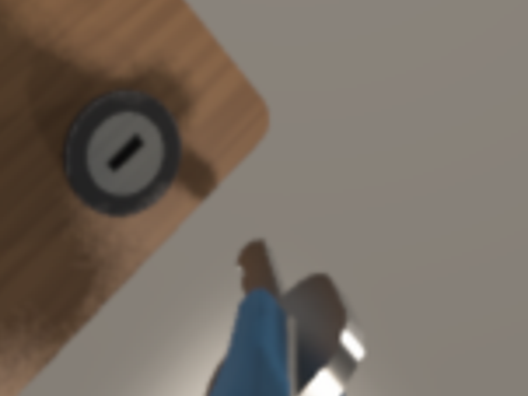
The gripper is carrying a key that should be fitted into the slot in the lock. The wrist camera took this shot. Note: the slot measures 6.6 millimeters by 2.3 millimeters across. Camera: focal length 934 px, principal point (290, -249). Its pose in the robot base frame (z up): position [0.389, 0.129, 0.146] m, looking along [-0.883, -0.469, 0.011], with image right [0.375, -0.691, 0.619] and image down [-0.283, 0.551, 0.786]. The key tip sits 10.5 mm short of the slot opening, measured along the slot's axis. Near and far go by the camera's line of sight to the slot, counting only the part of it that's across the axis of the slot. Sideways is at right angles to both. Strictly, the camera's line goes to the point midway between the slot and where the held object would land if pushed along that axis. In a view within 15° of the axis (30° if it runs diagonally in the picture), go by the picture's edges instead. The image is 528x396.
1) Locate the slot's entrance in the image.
(125, 153)
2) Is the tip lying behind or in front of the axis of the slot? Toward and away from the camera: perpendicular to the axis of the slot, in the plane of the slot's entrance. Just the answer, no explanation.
Behind
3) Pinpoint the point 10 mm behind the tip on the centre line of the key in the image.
(257, 279)
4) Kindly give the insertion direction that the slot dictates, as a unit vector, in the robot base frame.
[-1.00, -0.02, 0.00]
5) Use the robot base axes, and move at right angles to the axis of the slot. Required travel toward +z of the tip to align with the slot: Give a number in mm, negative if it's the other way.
-21.9
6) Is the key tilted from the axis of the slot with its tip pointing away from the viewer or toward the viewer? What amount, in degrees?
Away, 5°
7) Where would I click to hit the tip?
(249, 250)
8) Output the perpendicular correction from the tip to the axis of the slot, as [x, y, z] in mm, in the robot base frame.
[-0.1, 4.4, -21.9]
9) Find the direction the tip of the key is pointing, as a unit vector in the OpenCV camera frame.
[-0.16, 0.11, 0.98]
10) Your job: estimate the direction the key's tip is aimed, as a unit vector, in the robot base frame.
[-0.96, -0.29, 0.00]
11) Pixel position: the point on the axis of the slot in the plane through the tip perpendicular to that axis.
(139, 161)
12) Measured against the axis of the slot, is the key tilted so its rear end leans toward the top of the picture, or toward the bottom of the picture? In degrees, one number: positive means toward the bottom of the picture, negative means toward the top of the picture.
15
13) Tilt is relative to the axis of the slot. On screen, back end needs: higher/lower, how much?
Higher, 15°
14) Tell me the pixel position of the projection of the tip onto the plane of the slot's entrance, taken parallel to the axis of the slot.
(228, 237)
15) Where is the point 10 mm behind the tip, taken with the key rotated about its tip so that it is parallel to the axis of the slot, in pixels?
(271, 264)
